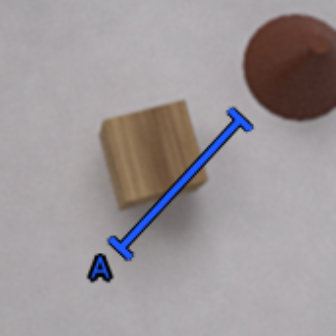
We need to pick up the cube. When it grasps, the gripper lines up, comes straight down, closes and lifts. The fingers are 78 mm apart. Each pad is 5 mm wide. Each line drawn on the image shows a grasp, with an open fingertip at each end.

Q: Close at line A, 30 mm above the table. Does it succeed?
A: No.
